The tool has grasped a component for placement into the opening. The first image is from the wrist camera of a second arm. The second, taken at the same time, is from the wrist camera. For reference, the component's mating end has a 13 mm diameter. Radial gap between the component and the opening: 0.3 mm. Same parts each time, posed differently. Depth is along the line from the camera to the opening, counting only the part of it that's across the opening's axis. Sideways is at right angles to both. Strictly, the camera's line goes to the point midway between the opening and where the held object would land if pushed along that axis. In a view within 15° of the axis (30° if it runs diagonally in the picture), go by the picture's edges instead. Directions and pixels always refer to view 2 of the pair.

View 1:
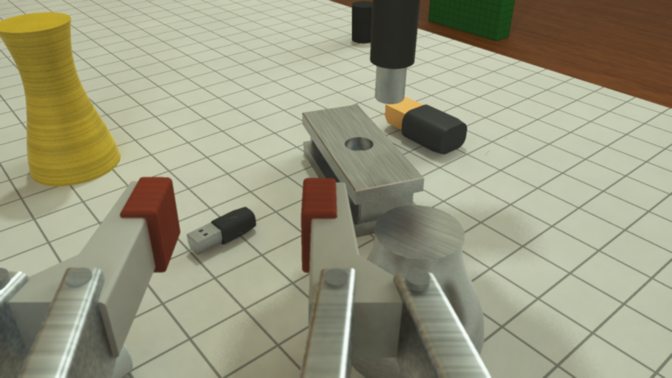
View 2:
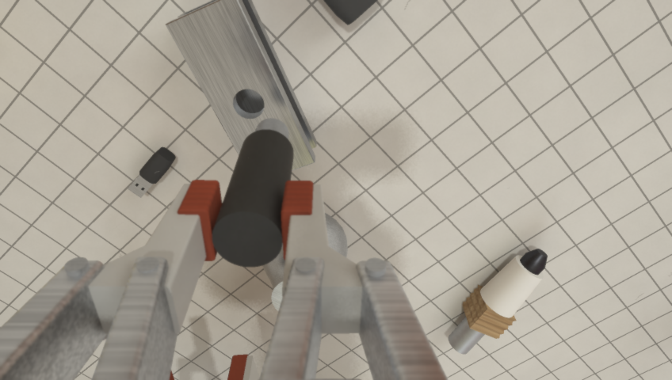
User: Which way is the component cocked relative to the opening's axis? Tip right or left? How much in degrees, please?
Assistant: Left, 2°

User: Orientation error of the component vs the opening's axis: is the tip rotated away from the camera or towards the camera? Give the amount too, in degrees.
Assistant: Towards, 1°

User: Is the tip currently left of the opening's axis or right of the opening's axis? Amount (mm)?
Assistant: Right, 13 mm

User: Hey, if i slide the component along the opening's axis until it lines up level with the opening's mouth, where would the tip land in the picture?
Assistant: x=279, y=110

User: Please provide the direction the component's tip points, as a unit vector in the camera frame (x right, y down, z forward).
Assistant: [-0.02, -0.52, 0.85]

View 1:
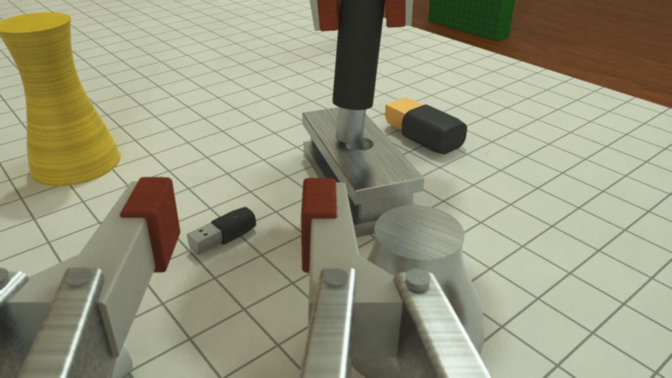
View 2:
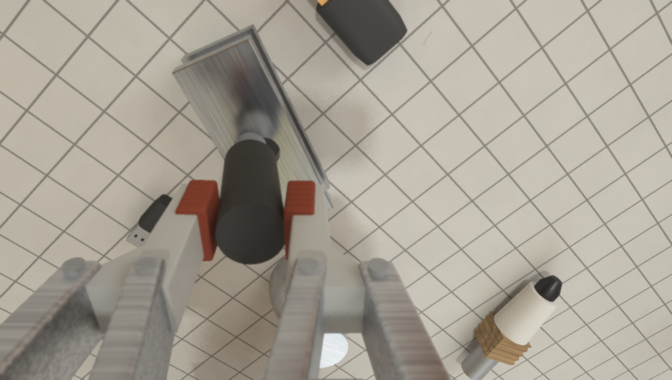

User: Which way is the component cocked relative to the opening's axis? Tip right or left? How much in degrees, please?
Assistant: Left, 3°

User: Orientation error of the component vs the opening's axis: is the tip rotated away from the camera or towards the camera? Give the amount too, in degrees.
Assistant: Away, 7°

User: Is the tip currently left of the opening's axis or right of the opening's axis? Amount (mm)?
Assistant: Left, 5 mm

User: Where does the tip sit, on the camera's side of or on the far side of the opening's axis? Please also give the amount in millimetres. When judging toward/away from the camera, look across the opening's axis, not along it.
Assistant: Camera's side, 2 mm

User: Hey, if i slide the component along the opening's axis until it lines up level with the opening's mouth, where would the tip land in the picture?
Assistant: x=250, y=146

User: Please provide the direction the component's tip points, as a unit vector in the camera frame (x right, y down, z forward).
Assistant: [-0.17, -0.42, 0.89]

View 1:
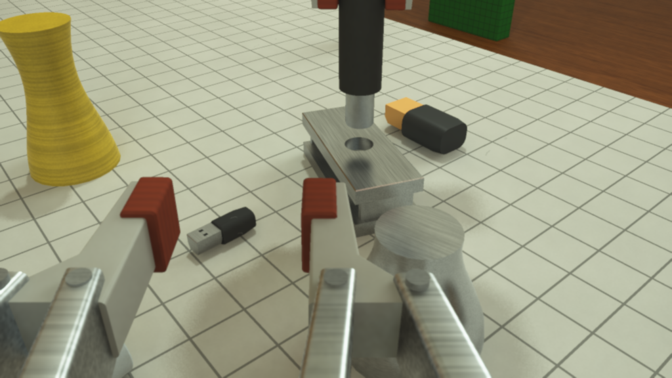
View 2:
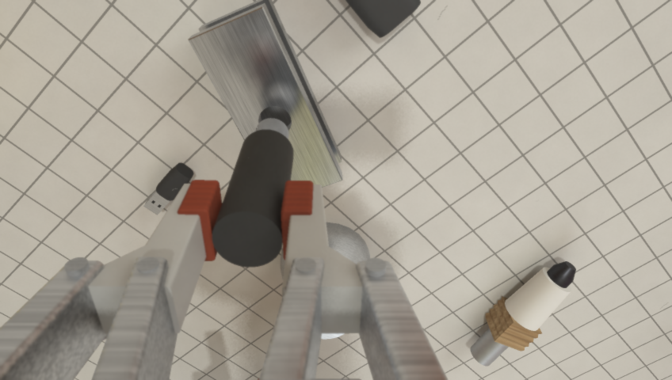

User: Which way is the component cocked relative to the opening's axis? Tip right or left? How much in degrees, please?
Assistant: 0°

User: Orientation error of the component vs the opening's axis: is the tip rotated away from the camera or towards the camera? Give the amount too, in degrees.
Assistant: 0°

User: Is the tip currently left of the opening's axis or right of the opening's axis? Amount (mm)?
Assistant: 0 mm

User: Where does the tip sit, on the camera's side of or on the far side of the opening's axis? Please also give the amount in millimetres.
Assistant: 0 mm

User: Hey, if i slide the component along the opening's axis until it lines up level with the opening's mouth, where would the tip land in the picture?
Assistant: x=275, y=121

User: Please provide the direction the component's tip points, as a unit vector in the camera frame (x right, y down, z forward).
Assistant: [-0.02, -0.52, 0.85]

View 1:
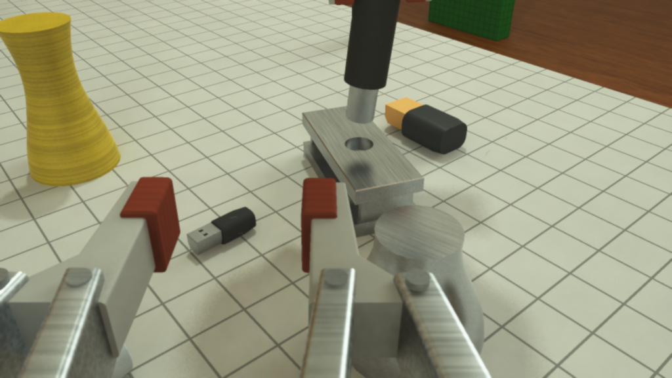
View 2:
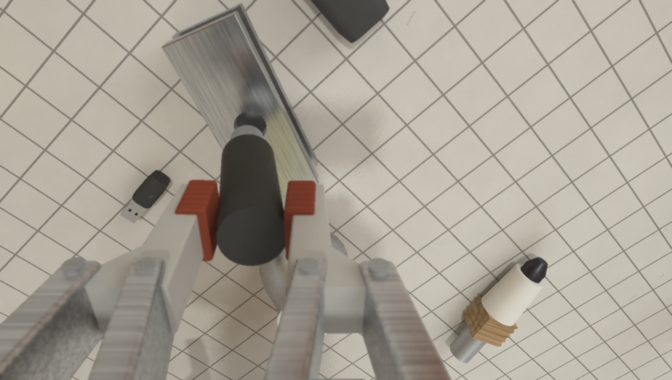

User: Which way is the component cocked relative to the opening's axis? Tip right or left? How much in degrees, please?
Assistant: Left, 6°

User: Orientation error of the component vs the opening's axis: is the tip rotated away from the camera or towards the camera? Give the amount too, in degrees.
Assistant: Away, 4°

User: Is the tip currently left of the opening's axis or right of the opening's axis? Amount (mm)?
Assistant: 0 mm

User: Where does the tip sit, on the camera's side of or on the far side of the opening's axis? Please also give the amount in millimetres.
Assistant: 0 mm

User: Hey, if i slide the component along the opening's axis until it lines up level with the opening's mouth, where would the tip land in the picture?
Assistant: x=250, y=126

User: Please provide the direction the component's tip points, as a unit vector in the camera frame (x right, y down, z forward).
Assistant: [-0.18, -0.47, 0.86]
